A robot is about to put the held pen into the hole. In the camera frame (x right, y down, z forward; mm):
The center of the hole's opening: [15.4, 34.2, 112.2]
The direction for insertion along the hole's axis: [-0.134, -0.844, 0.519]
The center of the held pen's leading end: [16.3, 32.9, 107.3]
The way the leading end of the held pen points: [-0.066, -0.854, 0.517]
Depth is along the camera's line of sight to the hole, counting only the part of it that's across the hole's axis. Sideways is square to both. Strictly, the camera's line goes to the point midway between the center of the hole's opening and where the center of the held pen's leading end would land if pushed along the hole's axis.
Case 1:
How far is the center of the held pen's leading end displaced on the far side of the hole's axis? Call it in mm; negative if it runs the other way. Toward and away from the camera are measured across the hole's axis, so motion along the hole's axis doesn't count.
-4.6
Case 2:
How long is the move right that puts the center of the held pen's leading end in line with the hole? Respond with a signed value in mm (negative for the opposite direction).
-1.5
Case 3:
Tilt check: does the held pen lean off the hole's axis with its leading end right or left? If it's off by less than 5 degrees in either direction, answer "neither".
neither
